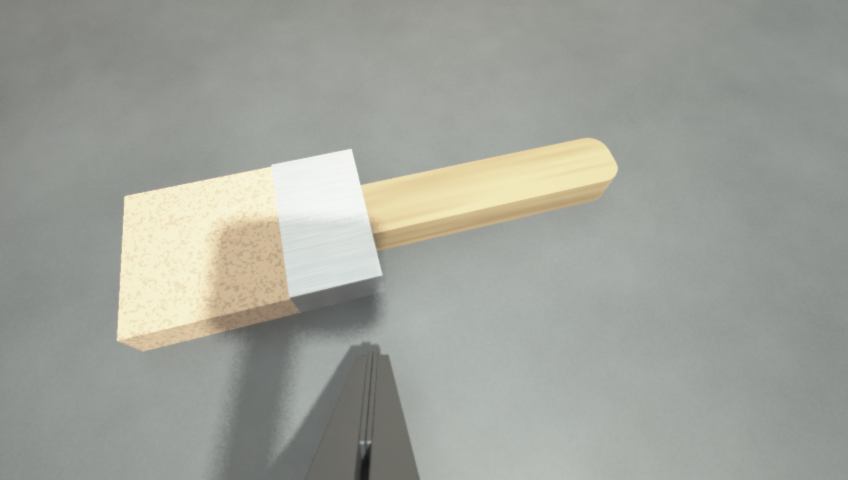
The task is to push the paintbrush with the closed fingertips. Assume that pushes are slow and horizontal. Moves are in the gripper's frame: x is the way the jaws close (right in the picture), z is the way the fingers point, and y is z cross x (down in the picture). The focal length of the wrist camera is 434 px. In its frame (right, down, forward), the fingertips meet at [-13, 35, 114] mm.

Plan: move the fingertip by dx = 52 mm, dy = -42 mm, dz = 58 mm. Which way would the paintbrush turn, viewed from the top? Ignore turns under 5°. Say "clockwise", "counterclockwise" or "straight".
counterclockwise
